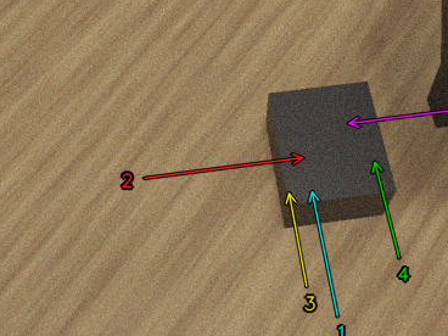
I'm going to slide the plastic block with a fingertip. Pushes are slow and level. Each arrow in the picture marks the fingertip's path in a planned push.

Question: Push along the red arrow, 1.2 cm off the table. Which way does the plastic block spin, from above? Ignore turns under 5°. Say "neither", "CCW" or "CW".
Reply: neither
